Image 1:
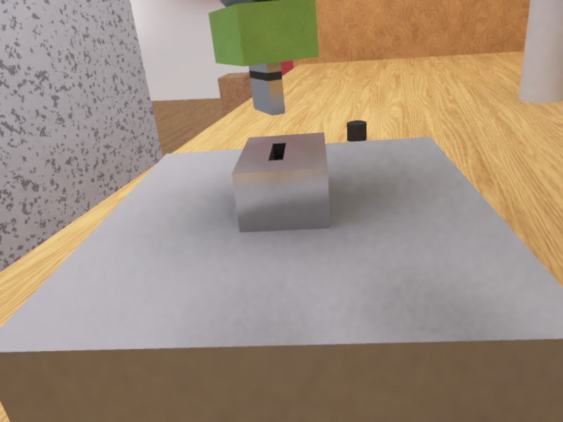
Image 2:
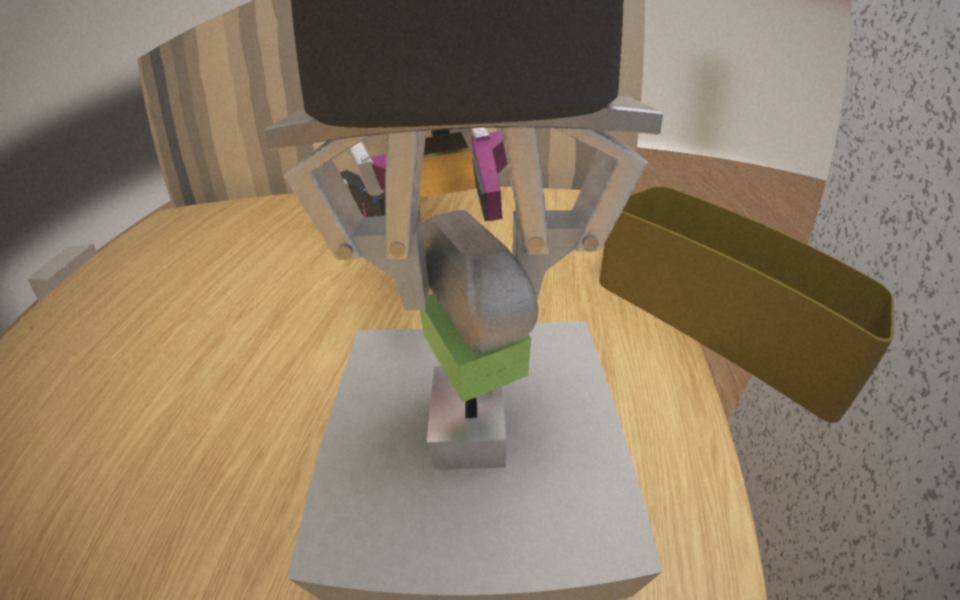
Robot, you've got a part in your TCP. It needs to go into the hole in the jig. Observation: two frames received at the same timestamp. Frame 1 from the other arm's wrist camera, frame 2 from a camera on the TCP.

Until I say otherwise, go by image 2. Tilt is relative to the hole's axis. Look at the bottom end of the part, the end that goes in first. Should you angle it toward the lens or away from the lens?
toward
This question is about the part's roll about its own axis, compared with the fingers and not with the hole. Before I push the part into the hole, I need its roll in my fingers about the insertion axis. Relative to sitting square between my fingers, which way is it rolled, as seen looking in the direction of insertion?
Counterclockwise
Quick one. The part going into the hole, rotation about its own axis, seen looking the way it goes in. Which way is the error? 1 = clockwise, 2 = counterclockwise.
2
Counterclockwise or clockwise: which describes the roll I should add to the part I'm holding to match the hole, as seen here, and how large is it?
Clockwise, 25°.
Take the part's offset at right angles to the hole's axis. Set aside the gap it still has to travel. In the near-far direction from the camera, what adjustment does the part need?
Move it farther from the camera.
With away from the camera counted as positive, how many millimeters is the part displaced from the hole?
-4.3 mm
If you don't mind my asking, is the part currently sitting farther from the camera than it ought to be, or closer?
closer
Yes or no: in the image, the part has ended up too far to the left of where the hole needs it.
No
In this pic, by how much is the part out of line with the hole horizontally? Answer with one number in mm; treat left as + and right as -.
-1.9 mm
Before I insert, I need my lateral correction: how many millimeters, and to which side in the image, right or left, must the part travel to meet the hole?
1.9 mm, left
